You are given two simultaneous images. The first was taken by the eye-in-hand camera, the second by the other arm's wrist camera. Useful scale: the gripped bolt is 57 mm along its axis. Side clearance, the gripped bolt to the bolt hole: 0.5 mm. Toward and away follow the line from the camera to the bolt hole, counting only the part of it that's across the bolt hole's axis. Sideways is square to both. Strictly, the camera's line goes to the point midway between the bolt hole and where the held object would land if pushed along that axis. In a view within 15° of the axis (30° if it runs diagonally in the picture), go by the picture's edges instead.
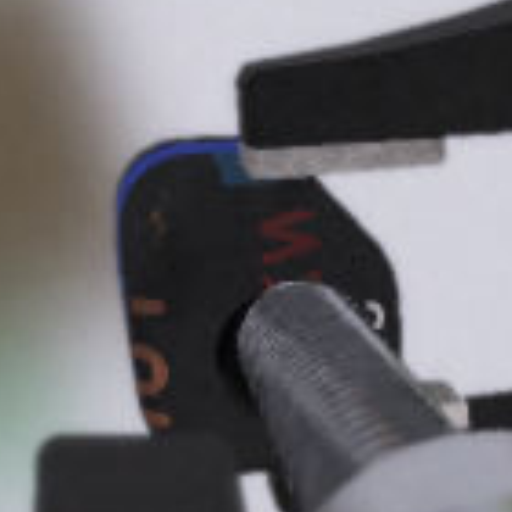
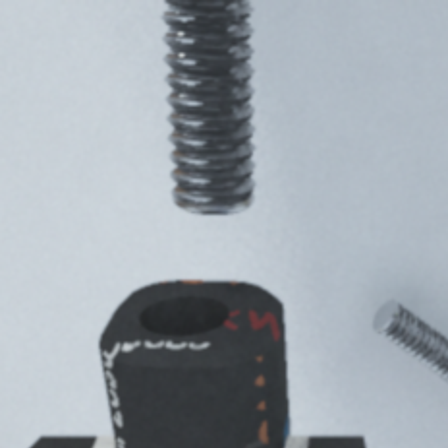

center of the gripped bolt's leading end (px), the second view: (214, 202)
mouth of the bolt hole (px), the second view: (184, 315)
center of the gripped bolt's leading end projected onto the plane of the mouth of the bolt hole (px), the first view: (278, 298)
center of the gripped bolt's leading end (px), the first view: (303, 343)

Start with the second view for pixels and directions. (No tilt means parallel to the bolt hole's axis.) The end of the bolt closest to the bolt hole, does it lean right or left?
It leans left.
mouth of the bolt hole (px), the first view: (282, 357)
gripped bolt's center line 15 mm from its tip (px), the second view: (208, 29)

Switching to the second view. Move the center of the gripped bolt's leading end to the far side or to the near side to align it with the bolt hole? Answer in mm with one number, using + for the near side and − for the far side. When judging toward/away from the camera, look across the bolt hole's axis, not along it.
-0.7
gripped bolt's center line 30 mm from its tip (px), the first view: (389, 490)
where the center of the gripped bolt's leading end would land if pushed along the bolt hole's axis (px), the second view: (224, 315)
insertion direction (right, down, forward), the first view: [0.00, 0.00, 1.00]

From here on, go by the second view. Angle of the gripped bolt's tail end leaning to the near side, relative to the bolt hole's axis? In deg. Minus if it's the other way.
0
